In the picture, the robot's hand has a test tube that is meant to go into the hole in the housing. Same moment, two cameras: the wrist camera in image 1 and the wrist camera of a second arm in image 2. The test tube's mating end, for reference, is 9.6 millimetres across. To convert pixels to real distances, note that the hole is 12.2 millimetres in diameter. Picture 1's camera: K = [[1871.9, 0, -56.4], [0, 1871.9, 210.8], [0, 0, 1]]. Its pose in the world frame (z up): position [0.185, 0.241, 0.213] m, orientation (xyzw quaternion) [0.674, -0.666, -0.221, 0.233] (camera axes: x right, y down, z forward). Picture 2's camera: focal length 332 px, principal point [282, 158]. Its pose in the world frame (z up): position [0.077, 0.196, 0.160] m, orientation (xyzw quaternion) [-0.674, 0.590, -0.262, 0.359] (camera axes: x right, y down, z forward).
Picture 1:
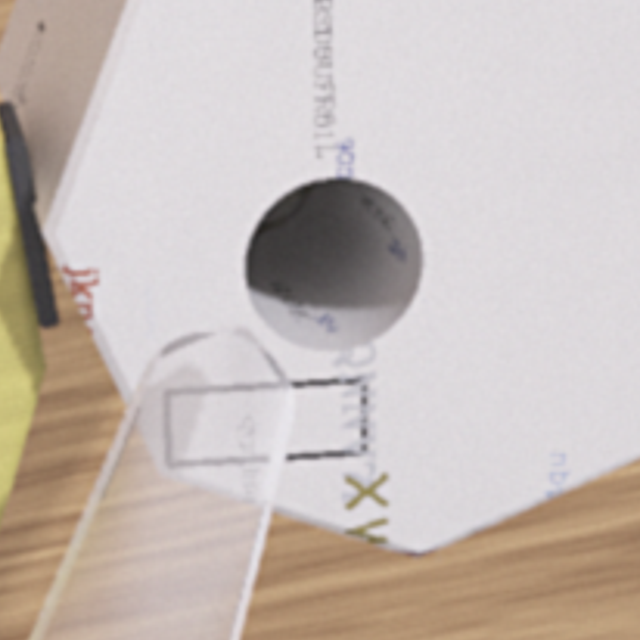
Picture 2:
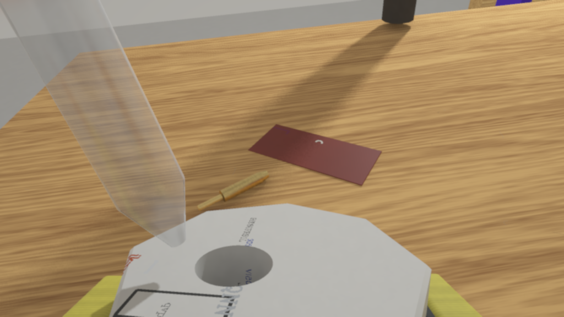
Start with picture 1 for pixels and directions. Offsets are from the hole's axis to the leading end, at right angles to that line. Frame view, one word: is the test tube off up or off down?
down
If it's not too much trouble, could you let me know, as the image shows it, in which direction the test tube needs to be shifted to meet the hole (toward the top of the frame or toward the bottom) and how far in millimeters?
Toward the top of the frame, 3.8 mm
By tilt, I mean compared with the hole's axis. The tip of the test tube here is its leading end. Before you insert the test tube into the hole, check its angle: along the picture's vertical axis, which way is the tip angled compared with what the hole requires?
Up
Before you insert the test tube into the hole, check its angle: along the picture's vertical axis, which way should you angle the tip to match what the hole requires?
Down
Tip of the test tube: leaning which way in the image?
Right
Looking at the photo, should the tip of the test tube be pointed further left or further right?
It should be pointed further left.
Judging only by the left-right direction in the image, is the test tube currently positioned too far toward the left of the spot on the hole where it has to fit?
Yes
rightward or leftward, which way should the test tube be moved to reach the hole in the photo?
rightward
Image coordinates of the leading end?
[236, 340]
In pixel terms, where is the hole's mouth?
[333, 265]
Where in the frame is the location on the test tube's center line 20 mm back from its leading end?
[184, 497]
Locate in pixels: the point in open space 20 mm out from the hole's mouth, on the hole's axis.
[411, 352]
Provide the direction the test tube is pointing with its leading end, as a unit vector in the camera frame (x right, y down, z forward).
[0.29, -0.38, 0.88]
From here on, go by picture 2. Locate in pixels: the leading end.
[178, 242]
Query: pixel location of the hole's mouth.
[234, 263]
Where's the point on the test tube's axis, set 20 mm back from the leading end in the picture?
[111, 115]
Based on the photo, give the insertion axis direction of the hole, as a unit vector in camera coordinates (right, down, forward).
[-0.01, 0.97, 0.22]
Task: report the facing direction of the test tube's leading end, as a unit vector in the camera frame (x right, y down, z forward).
[0.32, 0.89, 0.33]
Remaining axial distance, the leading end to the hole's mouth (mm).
5.0 mm
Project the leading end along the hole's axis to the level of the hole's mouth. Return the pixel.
[180, 272]
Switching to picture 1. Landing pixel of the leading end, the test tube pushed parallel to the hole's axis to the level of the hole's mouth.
[224, 319]
